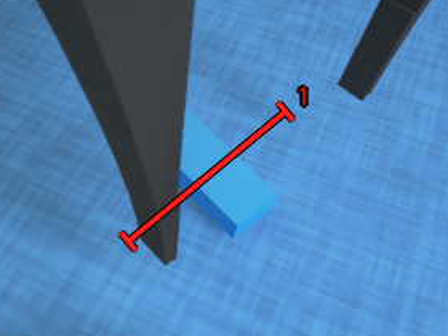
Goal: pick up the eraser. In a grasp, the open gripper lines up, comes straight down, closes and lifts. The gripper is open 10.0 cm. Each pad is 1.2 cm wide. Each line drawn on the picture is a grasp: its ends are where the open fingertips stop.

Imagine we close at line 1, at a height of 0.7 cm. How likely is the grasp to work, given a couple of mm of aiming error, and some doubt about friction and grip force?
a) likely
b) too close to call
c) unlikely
a
